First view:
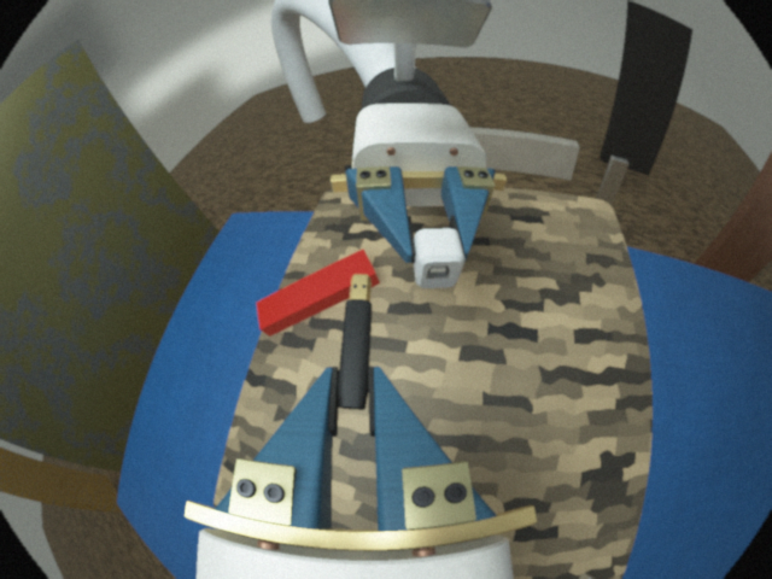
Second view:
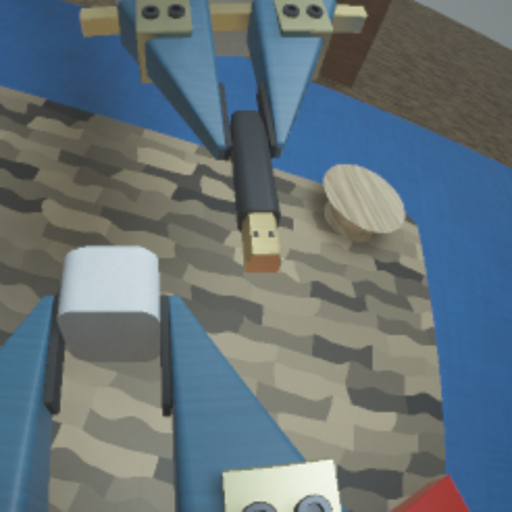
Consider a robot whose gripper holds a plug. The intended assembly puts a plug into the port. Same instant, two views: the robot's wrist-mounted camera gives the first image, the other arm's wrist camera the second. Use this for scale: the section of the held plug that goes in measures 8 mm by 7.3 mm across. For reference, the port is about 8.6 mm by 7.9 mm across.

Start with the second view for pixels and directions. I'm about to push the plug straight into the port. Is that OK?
Not yet. Tilt the plug's back end 4 deg left, pivoting on its tip. Move the plug 32 mm left and 4 mm towards the camera. Then slide it straight in.

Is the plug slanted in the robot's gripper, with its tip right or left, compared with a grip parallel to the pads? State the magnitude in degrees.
left, 4 deg
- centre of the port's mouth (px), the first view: (438, 272)
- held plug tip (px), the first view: (361, 279)
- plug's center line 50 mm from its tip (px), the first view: (352, 403)
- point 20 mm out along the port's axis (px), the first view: (445, 315)
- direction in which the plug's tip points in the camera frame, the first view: [0.03, -0.86, 0.51]
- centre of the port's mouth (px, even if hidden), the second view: (118, 267)
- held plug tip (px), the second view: (263, 264)
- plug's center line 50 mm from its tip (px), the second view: (245, 125)
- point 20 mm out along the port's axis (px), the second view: (121, 198)
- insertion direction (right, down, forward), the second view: [0.03, 0.69, -0.72]
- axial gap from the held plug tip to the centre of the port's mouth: 1 mm
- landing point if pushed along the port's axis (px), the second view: (264, 267)
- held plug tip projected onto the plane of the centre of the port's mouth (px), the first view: (361, 277)
